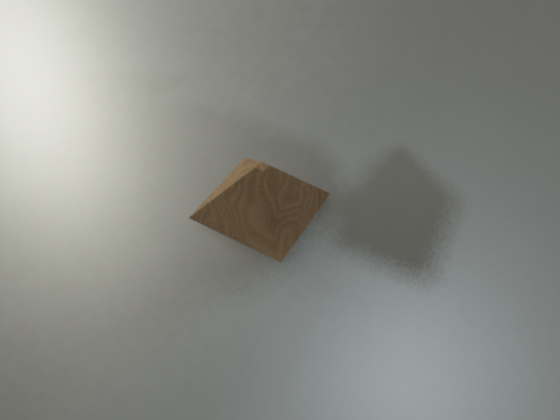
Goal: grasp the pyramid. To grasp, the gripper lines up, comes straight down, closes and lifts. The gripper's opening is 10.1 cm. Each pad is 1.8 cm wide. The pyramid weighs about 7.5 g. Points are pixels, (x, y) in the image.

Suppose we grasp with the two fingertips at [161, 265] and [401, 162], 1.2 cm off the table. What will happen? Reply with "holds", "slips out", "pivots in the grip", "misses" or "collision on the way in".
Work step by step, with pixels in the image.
Way in: clear.
The fingers overlap it by 0.4 cm from their tips.
They meet a corner or a slope.
That's too steep for friction to hold.
Answer: slips out
